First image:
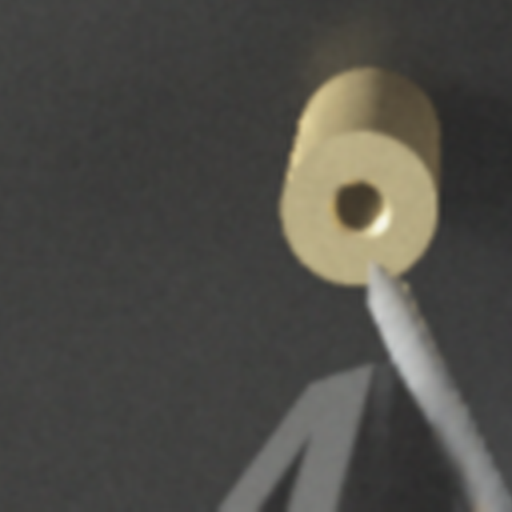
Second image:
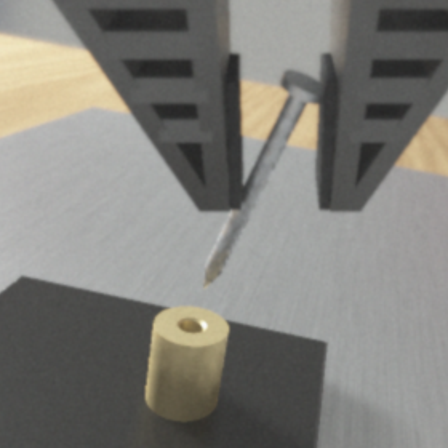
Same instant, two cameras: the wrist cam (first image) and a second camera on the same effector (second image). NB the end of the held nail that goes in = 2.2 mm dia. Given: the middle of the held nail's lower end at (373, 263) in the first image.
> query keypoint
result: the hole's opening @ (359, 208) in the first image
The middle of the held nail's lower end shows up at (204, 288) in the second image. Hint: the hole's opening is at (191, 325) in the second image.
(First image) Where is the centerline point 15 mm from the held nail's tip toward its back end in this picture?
(457, 444)
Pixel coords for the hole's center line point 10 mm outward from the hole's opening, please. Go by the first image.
(347, 291)
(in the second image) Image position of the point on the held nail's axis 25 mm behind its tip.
(289, 115)
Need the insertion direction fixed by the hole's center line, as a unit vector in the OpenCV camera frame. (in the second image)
[-0.16, 0.94, 0.30]
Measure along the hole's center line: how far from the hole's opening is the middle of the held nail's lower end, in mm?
6 mm
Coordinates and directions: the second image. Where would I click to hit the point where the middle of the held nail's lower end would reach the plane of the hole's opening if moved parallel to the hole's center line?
(198, 329)
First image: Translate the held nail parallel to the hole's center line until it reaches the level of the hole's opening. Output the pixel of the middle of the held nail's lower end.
(379, 216)
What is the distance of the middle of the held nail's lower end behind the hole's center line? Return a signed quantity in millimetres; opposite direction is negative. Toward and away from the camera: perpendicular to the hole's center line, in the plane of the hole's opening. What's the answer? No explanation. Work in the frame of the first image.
0
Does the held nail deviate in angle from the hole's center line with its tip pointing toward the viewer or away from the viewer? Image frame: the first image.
Toward
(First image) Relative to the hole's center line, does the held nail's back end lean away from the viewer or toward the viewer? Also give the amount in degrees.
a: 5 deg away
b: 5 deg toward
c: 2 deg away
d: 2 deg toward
a
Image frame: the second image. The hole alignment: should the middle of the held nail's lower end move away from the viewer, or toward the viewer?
Away
